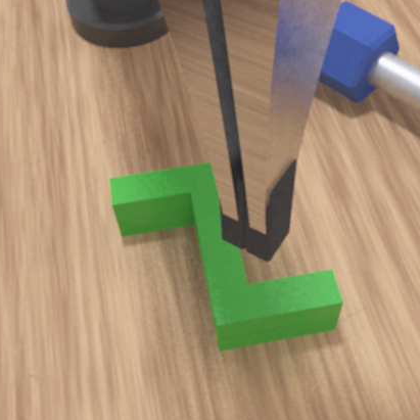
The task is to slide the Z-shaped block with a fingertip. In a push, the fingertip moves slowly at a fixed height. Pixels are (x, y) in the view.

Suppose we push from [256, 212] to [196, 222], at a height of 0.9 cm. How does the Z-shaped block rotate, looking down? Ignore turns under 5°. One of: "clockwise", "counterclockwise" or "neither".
counterclockwise
